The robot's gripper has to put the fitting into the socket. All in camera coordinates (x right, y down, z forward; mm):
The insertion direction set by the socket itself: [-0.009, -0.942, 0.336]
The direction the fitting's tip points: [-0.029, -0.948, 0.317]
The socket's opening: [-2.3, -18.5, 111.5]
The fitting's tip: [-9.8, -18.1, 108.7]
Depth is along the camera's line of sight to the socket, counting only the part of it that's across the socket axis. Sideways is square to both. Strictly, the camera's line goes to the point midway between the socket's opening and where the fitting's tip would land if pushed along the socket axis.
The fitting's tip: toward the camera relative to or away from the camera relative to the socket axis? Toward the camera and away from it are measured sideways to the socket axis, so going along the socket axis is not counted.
toward
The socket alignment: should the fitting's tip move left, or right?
right
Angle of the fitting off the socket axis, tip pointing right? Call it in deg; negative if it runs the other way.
-1.2
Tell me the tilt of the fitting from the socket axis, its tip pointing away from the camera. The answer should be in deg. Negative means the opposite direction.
-1.1
